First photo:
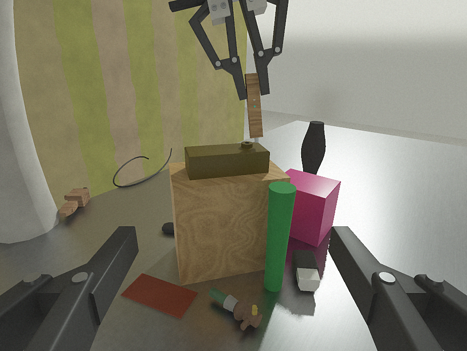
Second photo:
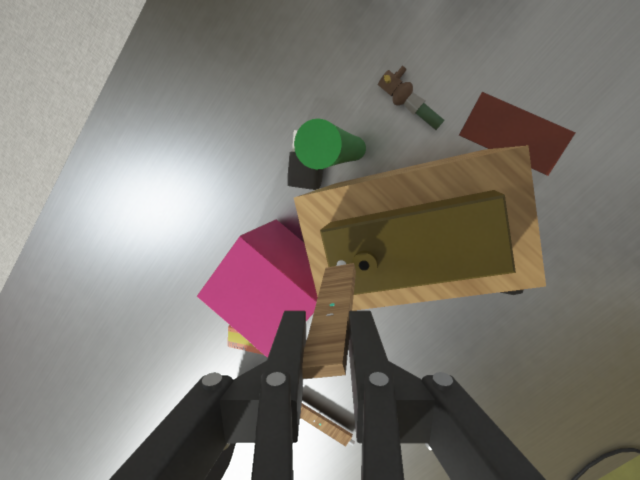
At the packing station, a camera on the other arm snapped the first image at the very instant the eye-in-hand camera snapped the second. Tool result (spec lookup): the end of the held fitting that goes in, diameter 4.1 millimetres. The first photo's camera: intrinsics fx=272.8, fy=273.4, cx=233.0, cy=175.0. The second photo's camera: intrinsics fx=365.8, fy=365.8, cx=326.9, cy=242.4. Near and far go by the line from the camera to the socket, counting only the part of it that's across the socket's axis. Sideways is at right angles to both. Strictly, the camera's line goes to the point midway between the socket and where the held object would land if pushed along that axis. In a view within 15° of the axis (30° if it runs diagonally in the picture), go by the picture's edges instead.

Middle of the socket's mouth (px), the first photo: [247, 142]
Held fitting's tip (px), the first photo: [256, 142]
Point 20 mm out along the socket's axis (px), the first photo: [247, 122]
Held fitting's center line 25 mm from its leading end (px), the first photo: [254, 116]
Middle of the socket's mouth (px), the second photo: [363, 265]
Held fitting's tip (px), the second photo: [341, 264]
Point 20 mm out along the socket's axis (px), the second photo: [357, 280]
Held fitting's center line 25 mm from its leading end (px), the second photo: [336, 295]
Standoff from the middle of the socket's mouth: 1 mm
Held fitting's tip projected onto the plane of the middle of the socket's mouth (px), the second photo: [341, 264]
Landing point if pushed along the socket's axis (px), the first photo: [256, 142]
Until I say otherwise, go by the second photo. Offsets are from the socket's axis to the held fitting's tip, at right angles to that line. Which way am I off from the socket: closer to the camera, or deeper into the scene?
Deeper into the scene.
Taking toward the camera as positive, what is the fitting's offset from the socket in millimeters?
-5 mm
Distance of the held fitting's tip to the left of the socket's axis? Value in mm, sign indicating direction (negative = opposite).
9
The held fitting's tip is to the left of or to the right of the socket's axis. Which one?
Left
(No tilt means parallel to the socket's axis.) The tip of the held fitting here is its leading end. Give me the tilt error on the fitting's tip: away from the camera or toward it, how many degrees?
Toward the camera, 7°
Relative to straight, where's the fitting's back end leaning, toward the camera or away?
It's leaning away from the camera.
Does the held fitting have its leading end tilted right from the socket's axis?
No
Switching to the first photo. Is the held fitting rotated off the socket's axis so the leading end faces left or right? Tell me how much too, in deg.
Right, 7°
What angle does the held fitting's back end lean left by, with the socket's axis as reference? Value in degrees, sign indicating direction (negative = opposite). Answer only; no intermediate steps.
7
